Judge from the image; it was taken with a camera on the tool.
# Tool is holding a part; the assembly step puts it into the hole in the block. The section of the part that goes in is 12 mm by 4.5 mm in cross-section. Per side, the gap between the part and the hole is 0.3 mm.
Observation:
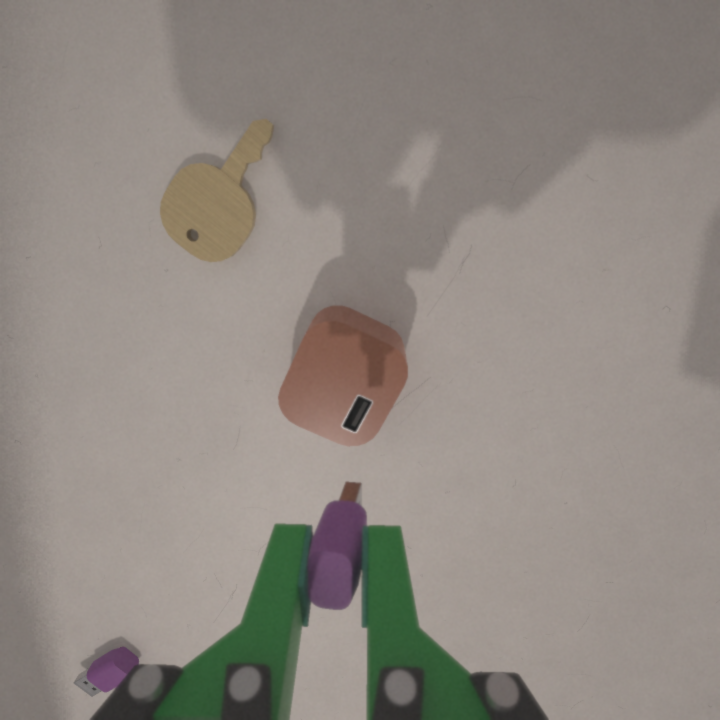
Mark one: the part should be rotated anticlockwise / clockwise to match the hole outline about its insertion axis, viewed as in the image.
clockwise
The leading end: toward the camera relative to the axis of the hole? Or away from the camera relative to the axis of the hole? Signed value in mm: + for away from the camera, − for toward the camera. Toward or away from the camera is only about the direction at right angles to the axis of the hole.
9.8
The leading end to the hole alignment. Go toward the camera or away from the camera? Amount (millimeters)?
9.8 mm toward
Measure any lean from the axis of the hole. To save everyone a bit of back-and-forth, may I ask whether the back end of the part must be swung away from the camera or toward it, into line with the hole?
Away
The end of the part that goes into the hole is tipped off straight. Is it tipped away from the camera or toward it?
away
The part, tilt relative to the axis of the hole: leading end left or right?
right
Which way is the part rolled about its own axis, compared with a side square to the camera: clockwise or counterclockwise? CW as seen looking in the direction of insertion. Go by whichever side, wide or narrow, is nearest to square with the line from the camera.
counterclockwise
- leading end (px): [353, 502]
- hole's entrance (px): [356, 414]
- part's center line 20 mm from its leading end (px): [339, 549]
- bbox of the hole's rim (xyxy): [341, 395, 372, 432]
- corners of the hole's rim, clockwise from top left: [358, 395], [372, 401], [355, 432], [341, 426]
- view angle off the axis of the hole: 27°
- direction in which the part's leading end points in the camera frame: [0.14, -0.21, 0.97]
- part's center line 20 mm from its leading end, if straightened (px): [349, 560]
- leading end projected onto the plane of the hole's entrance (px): [358, 441]
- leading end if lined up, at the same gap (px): [351, 470]
